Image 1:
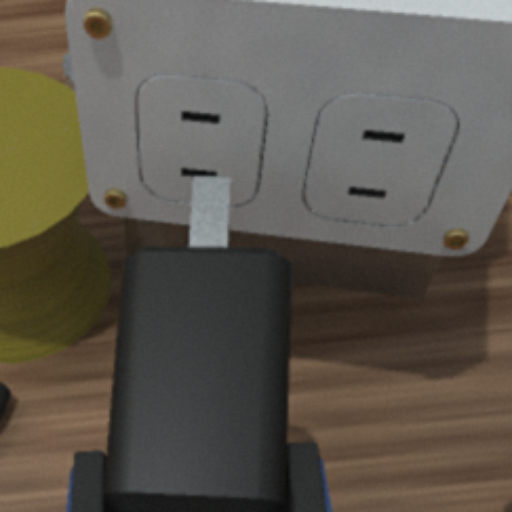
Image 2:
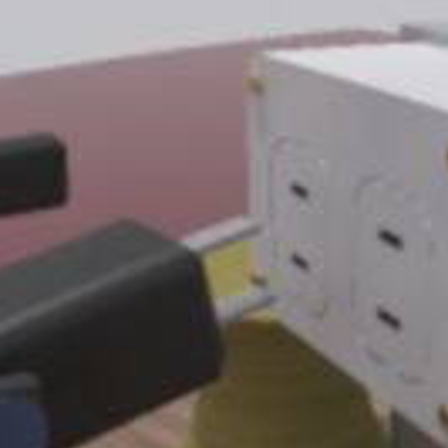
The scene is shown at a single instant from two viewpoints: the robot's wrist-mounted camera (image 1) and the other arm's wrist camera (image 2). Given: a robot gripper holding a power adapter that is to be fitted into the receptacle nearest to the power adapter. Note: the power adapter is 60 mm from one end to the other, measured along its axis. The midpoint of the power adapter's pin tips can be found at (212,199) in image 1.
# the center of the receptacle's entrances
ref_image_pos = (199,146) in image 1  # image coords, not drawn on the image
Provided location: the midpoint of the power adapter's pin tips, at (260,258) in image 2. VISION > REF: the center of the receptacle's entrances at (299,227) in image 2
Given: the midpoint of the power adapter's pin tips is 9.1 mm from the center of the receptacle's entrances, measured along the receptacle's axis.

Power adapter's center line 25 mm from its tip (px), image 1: (204,327)
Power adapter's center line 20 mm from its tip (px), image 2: (156,302)
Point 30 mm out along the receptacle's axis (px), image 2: (133,253)
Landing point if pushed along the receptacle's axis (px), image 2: (309,250)
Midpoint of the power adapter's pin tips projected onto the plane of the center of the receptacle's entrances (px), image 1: (220,162)
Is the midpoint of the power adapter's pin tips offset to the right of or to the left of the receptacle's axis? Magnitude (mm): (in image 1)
4 mm right
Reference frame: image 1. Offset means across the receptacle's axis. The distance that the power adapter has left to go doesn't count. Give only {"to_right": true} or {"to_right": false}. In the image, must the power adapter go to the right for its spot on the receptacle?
{"to_right": false}
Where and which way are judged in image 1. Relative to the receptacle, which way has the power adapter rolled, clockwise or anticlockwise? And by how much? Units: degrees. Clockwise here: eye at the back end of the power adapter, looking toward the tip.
1° anticlockwise
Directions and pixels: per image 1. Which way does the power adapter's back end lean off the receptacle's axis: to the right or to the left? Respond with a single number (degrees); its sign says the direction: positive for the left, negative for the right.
-8
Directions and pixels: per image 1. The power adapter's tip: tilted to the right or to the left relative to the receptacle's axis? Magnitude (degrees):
8° left
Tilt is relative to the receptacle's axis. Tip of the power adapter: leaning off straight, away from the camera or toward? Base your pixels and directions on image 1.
Toward
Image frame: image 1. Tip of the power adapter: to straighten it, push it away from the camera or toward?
Away
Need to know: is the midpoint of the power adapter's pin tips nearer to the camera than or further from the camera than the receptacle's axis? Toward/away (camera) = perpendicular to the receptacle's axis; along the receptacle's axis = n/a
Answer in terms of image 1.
Further
